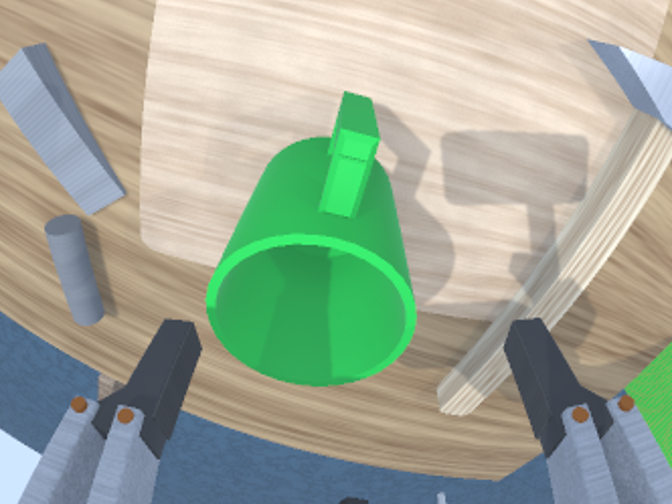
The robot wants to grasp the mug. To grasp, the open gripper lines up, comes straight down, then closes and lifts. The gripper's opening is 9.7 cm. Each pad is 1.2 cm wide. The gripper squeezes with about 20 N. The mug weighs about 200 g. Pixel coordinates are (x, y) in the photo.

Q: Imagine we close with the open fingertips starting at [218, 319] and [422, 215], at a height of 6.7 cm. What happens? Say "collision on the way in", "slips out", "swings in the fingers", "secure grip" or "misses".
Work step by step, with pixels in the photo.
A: Way in: clear.
The fingers overlap it by 2.3 cm from their tips.
Width at the pads: 7.1 cm
Once gripped, the pads press on it head-on.
Weight: about 200 g
Center of mass: [322, 230], 0.5 cm horizontally from the middle of where it's gripped
The pads can hold that.
Answer: secure grip
